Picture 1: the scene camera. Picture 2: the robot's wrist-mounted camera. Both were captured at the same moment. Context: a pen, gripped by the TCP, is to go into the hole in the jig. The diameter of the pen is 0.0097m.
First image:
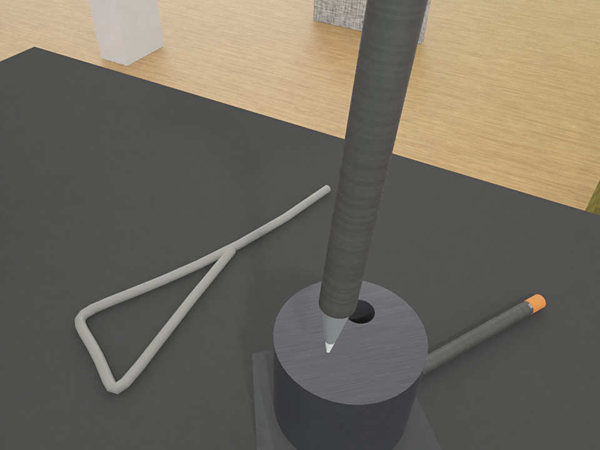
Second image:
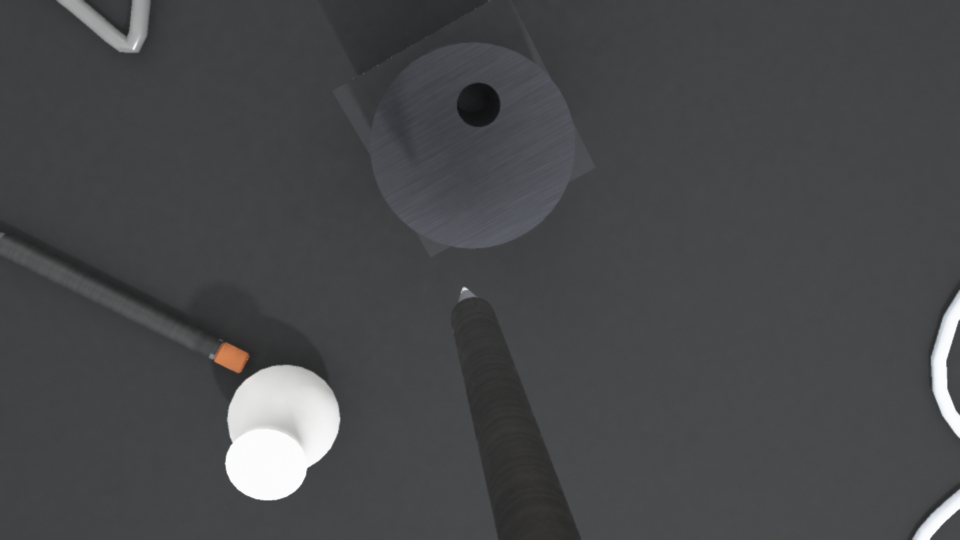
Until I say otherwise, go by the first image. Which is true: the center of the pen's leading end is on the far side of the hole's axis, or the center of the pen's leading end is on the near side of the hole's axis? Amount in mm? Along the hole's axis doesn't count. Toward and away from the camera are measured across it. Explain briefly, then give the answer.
Leading end at (328, 351), hole at (359, 311)
Gap along the axis ≈ 28.6 mm
Pushed straight in, it lands at (322, 405)
Its miss has a component of 98.4 px to the near side
Scale that way ≈ 2.43 px/mm
Offset = 98.4 / 2.43 = 40.5 mm
=> Near side, 40.5 mm

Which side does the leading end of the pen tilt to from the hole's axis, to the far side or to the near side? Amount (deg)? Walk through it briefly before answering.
Leading end at (328, 351)
50 mm back along its center line: (354, 216)
If it were straight, that would be at (342, 213)
The difference has a component of 0.4 px to the near side
At about 2.91 px/mm, that's 0.4 / 2.91 = 0.1 mm
Its rear end leans asin(0.1 / 50) = 0° that way
=> 0 degrees
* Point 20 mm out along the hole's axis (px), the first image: (365, 273)
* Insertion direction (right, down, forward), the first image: [-0.03, 0.76, 0.66]
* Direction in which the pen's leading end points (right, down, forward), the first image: [-0.08, 0.74, 0.66]
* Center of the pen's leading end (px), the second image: (464, 289)
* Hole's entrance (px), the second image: (478, 105)
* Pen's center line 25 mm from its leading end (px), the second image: (475, 325)
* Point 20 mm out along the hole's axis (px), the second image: (483, 112)
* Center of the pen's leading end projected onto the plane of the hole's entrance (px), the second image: (460, 256)
